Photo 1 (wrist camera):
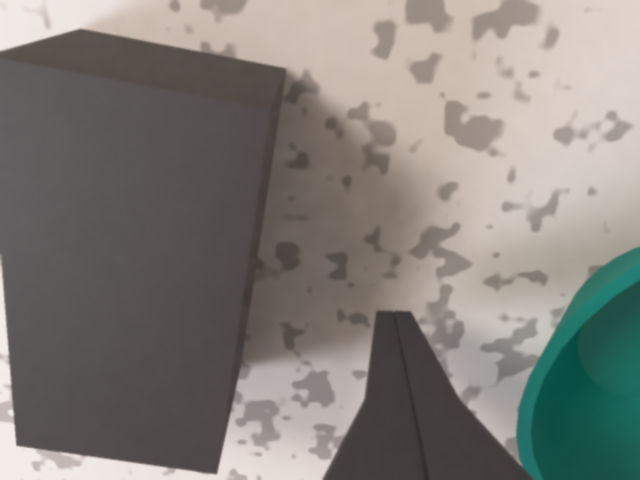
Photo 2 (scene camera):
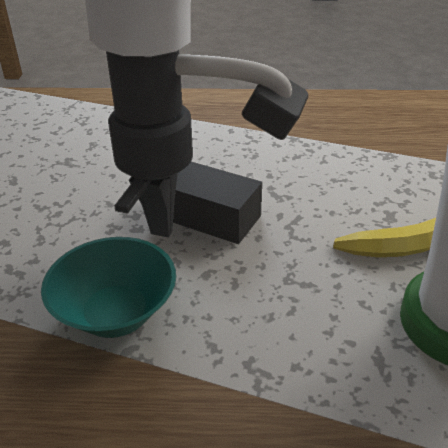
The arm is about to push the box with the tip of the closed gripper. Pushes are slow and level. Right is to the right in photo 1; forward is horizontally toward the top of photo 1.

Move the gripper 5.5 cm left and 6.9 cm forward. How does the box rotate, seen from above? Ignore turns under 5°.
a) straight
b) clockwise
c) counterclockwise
c

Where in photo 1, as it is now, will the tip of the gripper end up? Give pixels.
[130, 50]
